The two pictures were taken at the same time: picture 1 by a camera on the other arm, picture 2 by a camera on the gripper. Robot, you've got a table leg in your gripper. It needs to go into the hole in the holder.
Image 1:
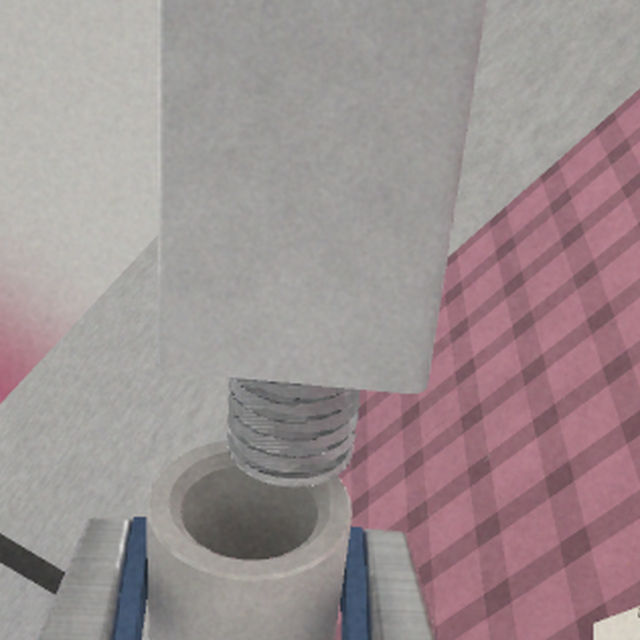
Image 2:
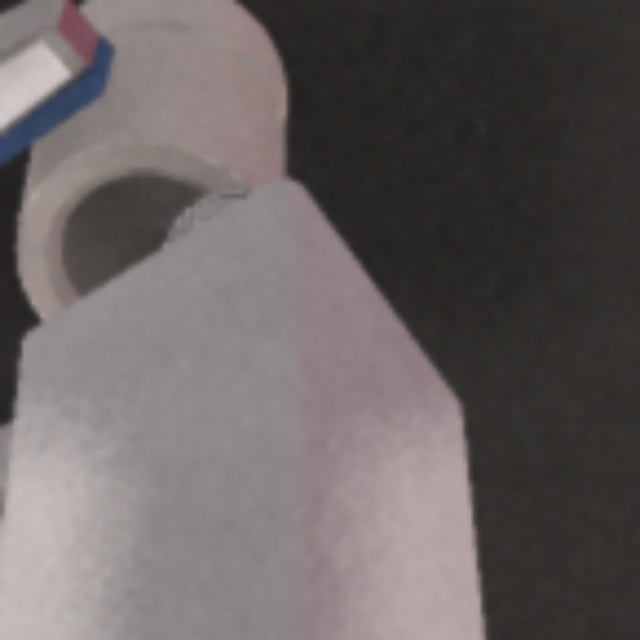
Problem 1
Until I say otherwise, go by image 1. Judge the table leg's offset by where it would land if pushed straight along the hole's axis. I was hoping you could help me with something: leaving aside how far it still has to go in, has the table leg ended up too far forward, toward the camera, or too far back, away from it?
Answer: back
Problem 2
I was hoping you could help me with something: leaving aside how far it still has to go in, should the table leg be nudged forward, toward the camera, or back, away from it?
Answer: forward
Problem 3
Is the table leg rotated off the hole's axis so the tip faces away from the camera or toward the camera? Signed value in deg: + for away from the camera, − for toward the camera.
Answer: -2
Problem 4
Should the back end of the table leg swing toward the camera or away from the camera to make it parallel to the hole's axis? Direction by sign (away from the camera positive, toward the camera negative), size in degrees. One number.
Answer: -2
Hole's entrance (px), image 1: (250, 502)
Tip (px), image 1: (290, 449)
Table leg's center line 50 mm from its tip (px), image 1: (321, 48)
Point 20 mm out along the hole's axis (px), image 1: (258, 366)
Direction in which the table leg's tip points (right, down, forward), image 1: [-0.07, 0.82, 0.57]
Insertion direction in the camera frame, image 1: [-0.07, 0.80, 0.60]
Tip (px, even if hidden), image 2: (245, 263)
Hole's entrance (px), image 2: (148, 262)
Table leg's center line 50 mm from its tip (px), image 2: (244, 599)
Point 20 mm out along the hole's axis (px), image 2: (135, 387)
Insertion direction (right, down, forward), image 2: [0.00, -0.74, 0.68]
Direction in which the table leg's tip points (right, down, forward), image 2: [-0.03, -0.72, 0.70]
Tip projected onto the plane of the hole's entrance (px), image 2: (246, 252)
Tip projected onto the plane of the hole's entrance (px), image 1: (289, 461)
